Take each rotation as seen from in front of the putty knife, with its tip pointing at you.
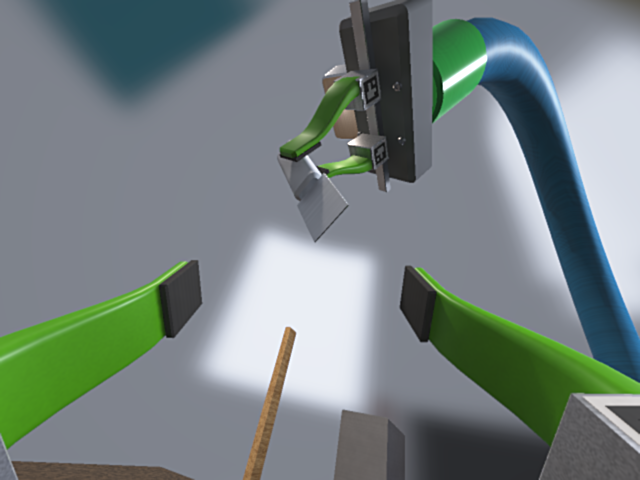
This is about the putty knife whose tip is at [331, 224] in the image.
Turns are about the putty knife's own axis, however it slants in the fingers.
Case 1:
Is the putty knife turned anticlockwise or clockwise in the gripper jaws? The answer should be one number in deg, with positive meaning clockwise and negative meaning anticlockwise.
-31.1

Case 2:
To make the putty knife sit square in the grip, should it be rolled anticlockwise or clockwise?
Clockwise
